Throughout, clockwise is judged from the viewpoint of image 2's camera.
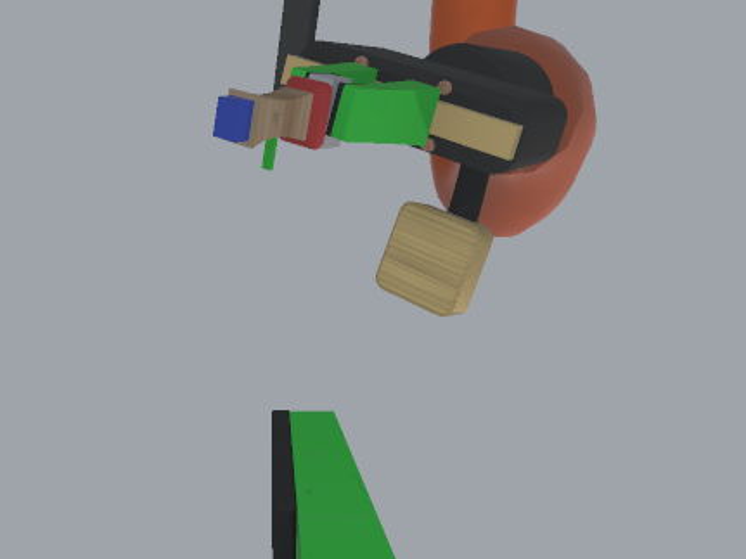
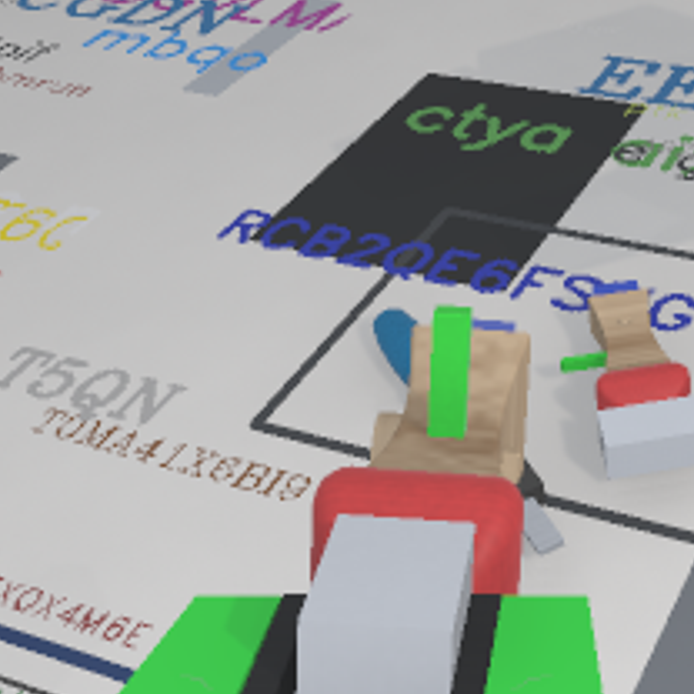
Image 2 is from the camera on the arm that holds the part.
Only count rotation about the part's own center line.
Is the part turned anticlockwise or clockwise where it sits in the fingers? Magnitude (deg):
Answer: 4 degrees clockwise

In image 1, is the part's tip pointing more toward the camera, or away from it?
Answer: toward

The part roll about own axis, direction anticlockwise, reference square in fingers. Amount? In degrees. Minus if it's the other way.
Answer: -4
